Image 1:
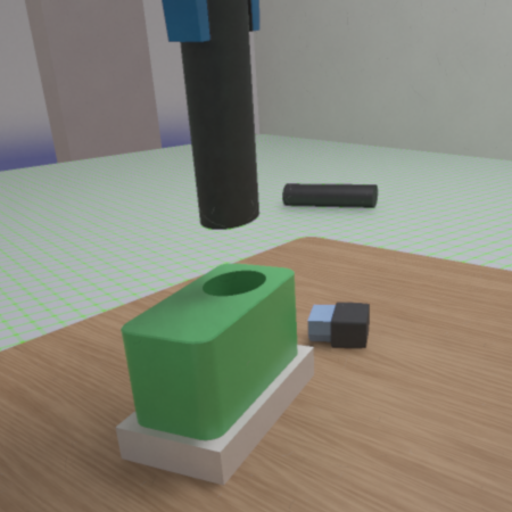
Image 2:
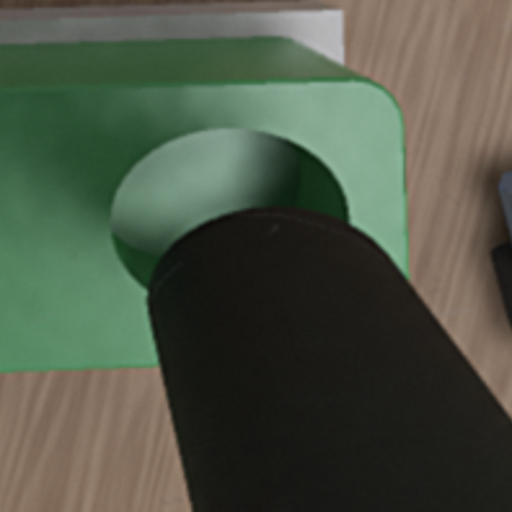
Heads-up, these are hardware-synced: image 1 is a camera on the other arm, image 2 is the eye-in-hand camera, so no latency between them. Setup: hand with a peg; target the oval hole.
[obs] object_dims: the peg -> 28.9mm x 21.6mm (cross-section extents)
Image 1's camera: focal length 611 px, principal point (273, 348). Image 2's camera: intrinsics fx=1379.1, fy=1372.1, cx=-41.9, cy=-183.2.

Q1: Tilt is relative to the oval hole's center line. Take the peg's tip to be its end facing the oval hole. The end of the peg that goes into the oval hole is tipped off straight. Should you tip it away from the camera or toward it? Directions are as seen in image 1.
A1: toward
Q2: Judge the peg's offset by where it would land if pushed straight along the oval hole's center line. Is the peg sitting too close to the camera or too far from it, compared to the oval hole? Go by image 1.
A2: Too close
